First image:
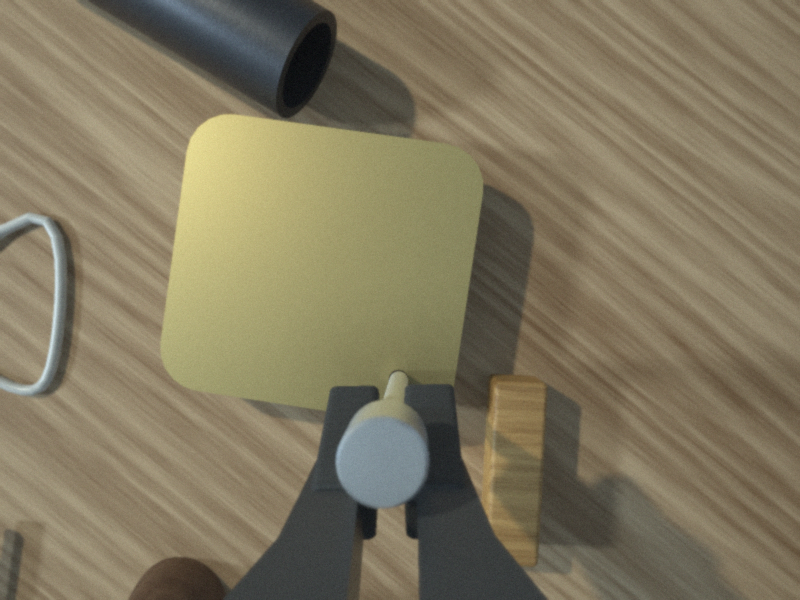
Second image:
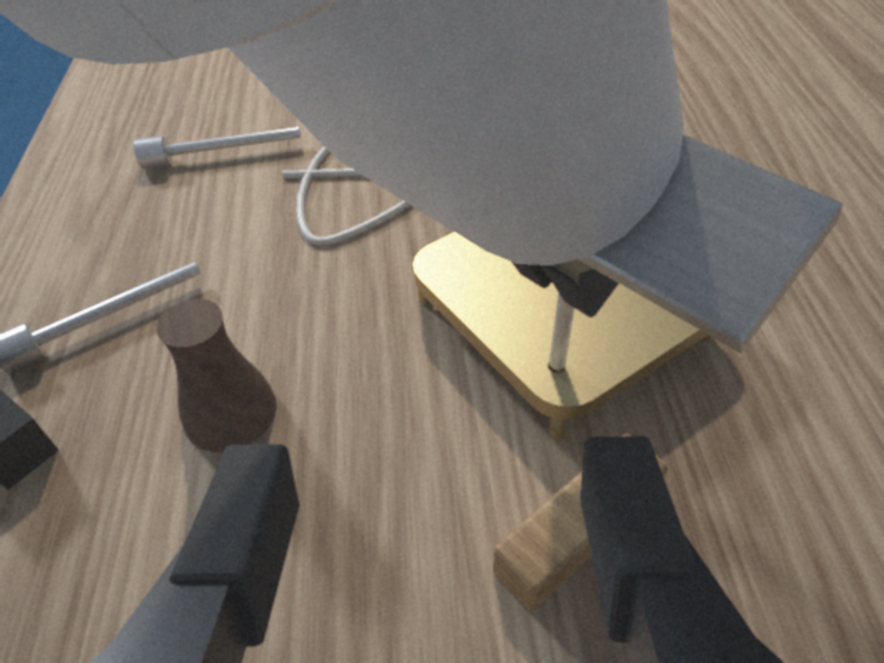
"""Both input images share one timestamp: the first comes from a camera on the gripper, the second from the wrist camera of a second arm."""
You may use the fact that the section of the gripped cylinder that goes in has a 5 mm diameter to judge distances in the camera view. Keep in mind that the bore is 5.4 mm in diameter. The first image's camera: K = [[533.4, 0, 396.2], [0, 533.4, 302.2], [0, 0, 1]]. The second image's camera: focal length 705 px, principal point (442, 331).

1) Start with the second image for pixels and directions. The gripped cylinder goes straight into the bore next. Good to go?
Yes. It's lined up and straight, so push it straight in.
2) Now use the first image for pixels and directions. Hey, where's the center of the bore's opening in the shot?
(398, 379)
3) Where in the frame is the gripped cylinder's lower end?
(398, 380)
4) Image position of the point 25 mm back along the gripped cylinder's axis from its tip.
(395, 398)
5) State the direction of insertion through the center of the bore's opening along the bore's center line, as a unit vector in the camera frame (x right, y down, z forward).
[0.04, -0.02, 1.00]
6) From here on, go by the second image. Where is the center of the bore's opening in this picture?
(556, 366)
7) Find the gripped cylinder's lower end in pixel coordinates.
(557, 363)
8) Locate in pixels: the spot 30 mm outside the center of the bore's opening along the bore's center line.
(566, 295)
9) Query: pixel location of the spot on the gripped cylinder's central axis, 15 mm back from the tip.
(562, 329)
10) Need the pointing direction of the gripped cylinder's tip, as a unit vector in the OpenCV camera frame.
[0.03, 0.66, 0.75]
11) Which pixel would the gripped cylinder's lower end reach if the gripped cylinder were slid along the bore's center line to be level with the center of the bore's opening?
(556, 366)
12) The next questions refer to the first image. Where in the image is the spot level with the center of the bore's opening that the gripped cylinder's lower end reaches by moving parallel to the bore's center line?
(399, 379)
